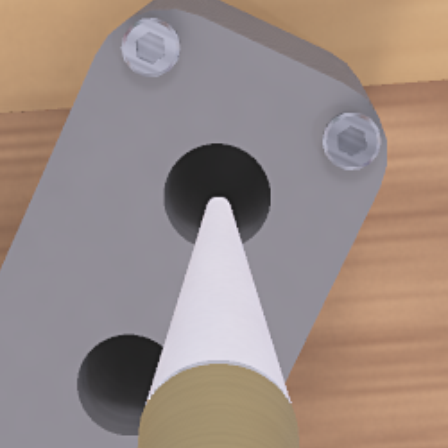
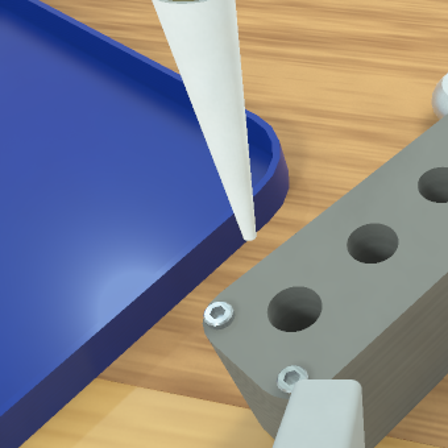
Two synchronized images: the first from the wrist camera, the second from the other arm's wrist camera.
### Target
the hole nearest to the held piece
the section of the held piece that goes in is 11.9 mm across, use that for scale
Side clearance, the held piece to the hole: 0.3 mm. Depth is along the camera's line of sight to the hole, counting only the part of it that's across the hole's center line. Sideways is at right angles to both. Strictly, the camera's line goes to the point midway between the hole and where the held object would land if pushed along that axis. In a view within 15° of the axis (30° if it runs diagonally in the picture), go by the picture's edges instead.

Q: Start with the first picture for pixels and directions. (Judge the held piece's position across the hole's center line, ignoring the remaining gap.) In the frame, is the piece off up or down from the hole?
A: up
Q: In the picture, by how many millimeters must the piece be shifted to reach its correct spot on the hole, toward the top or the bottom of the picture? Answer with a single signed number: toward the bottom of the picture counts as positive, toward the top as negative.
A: +4 mm
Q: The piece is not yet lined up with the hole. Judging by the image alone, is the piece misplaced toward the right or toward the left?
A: Toward the right
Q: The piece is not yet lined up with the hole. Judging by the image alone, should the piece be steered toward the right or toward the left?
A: Toward the left
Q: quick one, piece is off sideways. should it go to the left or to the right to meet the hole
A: to the left
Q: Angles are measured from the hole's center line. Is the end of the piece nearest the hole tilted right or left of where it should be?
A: left
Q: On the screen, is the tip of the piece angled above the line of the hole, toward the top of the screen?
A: Yes
